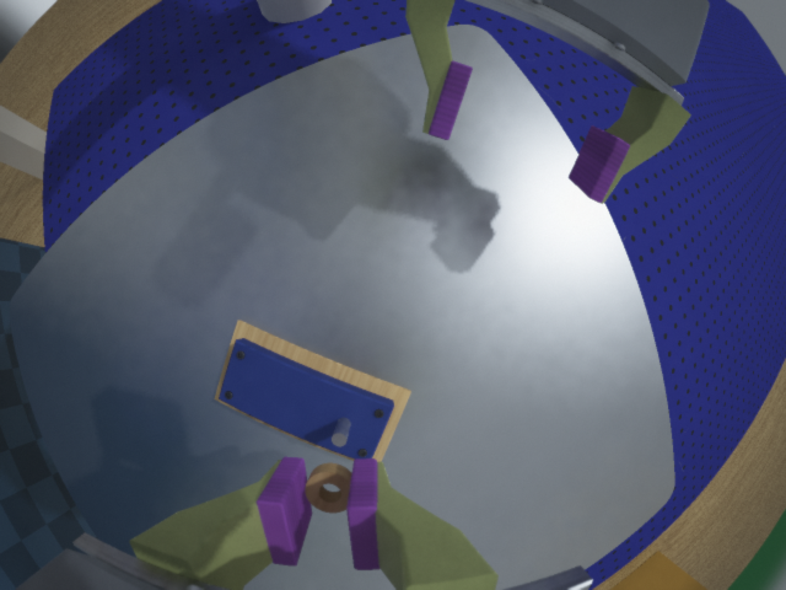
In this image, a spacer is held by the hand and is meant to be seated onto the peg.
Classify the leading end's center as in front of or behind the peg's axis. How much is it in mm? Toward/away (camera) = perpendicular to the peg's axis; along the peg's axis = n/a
behind, 7 mm
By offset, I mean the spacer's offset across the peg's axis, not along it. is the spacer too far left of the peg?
no
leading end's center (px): [332, 482]
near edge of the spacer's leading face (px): [338, 463]
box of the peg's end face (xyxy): [331, 433, 346, 446]
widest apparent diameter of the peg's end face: 15 px
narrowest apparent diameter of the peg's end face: 13 px
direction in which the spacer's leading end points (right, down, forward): [-0.05, 0.08, 1.00]
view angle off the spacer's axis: 30.3°
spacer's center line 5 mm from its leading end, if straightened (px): [330, 490]
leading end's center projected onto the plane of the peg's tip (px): [339, 454]
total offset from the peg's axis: 7 mm
